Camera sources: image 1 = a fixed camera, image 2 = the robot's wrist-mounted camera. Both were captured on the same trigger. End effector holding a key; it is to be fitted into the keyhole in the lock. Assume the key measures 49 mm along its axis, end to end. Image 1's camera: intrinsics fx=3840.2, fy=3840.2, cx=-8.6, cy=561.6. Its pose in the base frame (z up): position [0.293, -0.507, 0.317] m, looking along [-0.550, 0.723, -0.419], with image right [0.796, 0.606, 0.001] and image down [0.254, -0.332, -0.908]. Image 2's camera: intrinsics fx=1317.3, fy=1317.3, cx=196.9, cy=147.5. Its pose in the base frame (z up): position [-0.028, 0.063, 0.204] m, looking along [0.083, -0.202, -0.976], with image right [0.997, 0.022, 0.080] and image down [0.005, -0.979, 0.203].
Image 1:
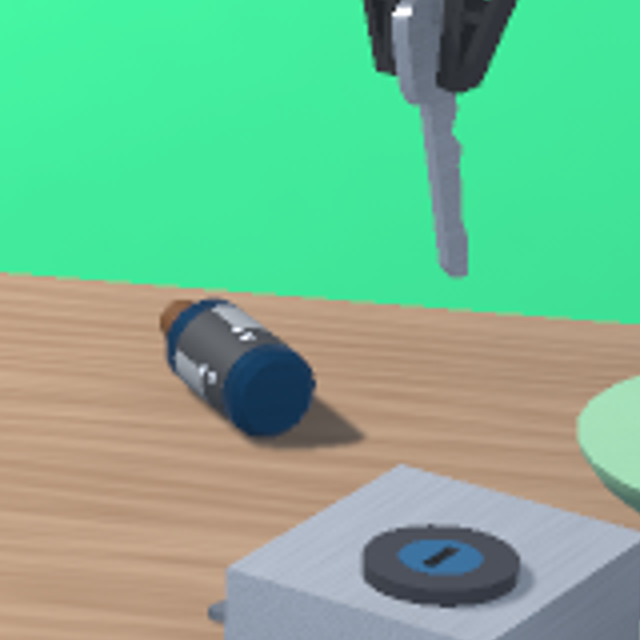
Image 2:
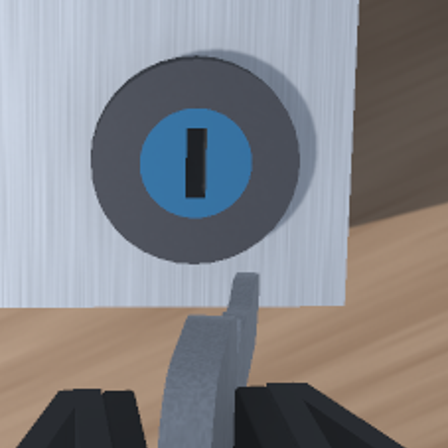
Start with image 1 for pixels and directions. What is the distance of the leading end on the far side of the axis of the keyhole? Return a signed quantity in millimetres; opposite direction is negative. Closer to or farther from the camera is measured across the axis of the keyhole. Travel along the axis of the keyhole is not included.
0
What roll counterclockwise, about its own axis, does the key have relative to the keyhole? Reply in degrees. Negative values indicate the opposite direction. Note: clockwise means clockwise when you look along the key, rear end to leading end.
0
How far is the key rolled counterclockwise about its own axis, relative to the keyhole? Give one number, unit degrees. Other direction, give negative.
0
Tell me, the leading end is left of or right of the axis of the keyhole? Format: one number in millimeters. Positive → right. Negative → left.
1
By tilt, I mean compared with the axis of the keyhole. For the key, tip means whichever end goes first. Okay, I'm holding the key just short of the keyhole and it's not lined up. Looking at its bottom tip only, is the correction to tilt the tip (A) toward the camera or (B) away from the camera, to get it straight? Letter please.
B
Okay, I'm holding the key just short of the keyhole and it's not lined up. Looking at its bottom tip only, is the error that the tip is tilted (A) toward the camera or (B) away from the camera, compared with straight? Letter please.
A
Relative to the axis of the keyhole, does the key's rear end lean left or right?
Left
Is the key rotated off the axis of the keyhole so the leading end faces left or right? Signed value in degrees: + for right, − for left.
10
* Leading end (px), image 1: (459, 276)
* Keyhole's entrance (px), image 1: (440, 557)
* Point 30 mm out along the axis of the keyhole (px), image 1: (449, 398)
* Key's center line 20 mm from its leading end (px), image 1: (445, 161)
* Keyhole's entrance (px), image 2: (196, 163)
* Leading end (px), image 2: (248, 286)
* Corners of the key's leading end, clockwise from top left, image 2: (238, 271), (259, 273), (258, 300), (237, 299)
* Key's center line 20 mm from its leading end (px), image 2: (228, 364)
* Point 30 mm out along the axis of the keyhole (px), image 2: (217, 222)
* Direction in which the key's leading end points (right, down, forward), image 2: [0.11, -0.20, 0.97]
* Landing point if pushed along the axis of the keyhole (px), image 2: (201, 163)
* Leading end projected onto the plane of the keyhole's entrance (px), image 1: (444, 558)
